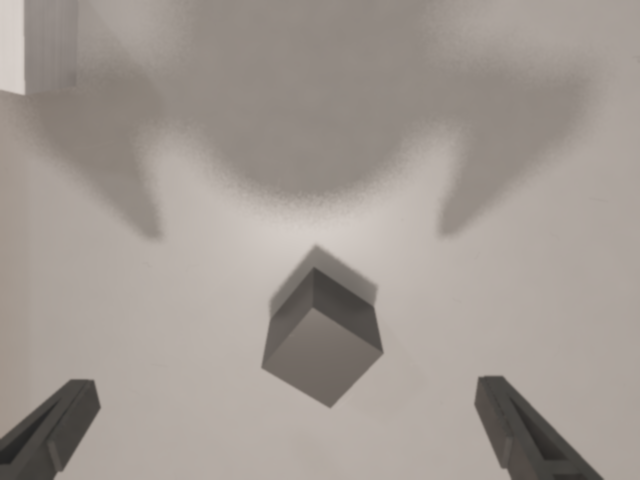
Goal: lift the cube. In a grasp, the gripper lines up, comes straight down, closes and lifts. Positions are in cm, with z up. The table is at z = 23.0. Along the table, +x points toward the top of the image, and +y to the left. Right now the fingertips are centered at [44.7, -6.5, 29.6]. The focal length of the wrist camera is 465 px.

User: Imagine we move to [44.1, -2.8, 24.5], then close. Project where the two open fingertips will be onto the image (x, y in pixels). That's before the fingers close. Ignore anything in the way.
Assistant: [61, 311] and [331, 309]

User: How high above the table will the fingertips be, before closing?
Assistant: 1.5 cm

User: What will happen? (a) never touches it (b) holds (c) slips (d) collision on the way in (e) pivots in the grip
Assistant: d
